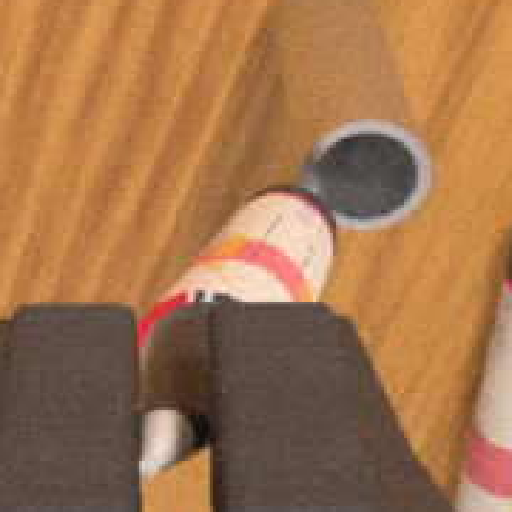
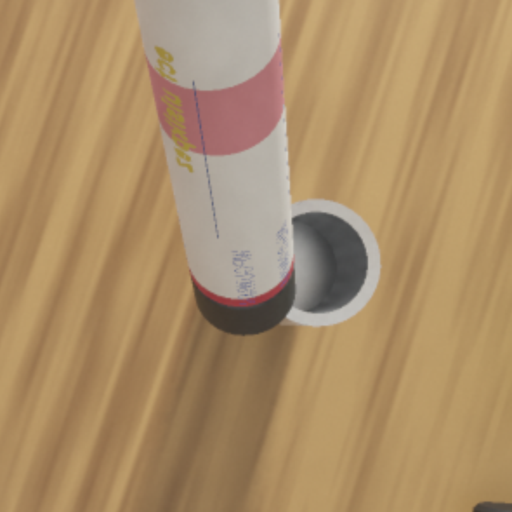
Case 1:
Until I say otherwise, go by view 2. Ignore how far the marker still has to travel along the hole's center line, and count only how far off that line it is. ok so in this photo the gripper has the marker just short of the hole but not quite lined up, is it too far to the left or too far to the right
too far to the left
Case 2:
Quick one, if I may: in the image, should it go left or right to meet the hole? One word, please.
right
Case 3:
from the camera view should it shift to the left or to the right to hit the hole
to the right
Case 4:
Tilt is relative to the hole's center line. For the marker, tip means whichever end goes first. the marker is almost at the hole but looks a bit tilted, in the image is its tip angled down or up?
its tip is angled down.
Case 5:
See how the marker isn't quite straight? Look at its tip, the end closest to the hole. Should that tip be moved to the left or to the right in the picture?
Left
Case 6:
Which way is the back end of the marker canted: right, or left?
It's canted left.
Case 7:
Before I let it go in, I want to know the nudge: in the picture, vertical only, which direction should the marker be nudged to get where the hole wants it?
Up
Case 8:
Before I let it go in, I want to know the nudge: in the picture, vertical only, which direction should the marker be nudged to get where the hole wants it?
Up
